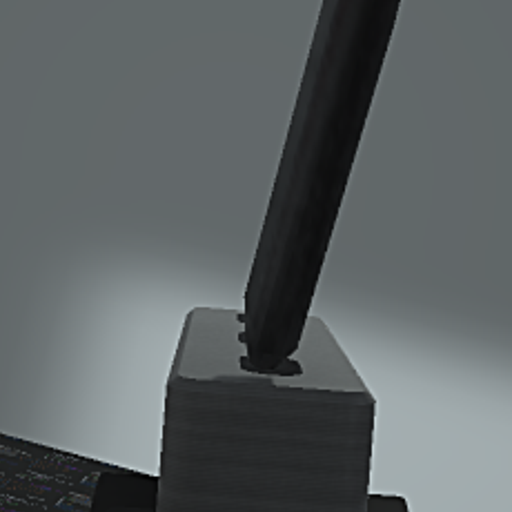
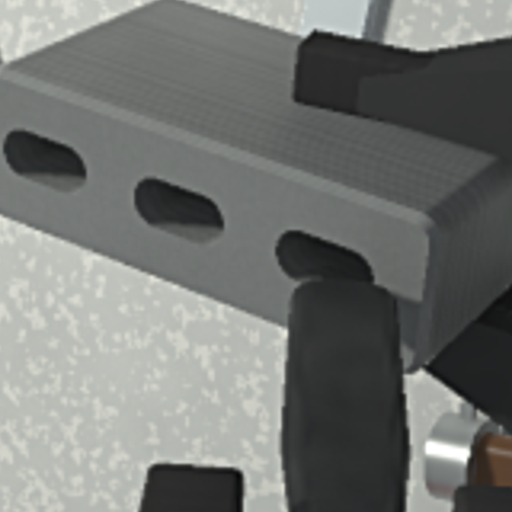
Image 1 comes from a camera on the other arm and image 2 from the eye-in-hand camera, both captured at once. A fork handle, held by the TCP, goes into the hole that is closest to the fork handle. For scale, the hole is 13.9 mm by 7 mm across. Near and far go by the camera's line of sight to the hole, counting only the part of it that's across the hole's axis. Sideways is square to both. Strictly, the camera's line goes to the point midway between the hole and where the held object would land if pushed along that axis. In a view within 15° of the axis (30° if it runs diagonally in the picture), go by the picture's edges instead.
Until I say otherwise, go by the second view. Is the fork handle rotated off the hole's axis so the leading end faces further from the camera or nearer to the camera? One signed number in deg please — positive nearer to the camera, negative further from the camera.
-25
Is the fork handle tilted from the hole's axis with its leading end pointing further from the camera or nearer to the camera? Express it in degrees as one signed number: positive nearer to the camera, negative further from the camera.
-25
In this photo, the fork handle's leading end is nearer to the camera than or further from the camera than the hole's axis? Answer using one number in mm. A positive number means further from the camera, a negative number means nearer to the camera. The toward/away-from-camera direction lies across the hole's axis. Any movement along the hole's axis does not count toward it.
-2
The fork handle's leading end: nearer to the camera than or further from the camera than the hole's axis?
Nearer
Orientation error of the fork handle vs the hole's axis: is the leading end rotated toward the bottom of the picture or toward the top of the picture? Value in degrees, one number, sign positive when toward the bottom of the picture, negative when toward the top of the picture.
-16
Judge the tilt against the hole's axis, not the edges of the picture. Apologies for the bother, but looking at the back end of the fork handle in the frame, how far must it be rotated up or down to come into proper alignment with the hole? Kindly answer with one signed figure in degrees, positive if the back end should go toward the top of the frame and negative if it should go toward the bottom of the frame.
+16°
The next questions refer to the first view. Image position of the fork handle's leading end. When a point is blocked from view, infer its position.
(262, 347)
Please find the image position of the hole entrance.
(270, 365)
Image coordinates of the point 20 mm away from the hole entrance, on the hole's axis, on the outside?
(284, 190)
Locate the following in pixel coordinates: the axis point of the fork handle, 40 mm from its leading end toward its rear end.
(356, 15)
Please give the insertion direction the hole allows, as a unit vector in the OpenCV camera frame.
[-0.08, 1.00, 0.00]
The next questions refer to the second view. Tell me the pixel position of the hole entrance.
(324, 265)
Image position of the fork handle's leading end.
(343, 293)
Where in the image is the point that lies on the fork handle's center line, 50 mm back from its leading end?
(345, 492)
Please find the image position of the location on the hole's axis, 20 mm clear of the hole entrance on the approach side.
(236, 331)
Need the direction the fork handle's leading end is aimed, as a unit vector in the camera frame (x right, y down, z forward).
[0.02, -0.22, 0.98]
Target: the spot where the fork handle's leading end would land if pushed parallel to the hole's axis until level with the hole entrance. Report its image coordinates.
(353, 285)
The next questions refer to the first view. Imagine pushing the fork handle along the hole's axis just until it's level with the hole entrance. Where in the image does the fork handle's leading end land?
(260, 370)
